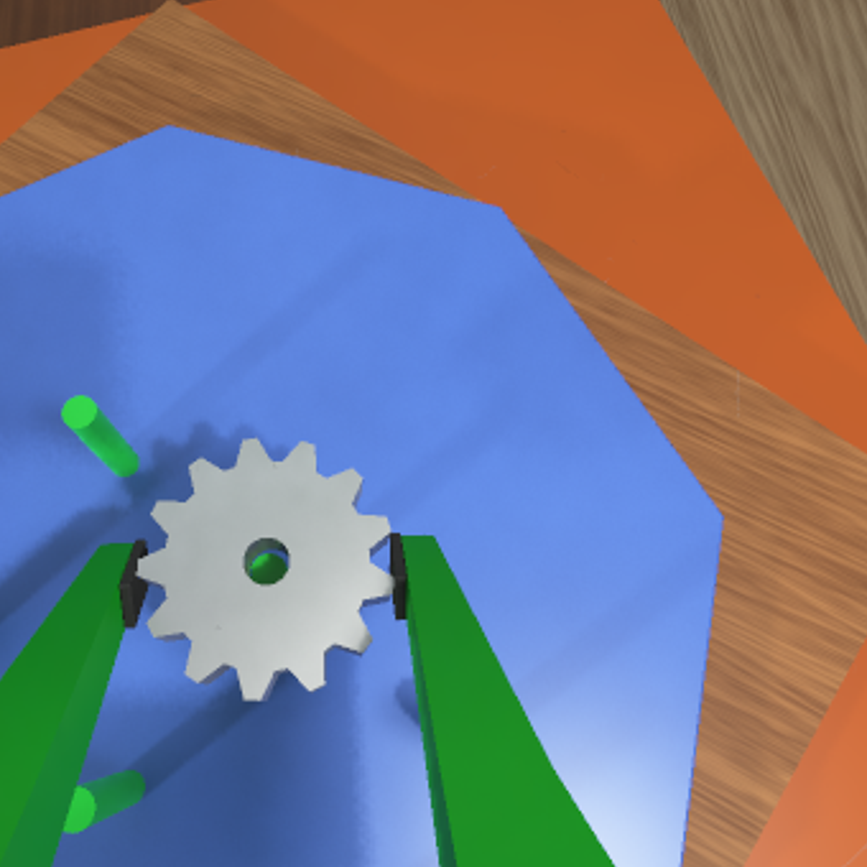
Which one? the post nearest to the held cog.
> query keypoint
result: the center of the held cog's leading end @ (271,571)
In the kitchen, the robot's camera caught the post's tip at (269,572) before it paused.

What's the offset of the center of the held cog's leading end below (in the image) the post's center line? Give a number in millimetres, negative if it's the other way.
0.1
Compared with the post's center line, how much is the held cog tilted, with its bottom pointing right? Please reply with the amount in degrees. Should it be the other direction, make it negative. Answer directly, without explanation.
0.0
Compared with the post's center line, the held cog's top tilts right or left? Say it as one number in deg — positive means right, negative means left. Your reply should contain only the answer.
0.0
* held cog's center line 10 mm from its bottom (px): (268,563)
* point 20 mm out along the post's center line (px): (260,556)
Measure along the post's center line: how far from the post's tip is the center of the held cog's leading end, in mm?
Unclear when looking along the axis: probably 0 to 11 mm. A look from the side would settle it.
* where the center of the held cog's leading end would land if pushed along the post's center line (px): (272,572)
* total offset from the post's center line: 0.7 mm
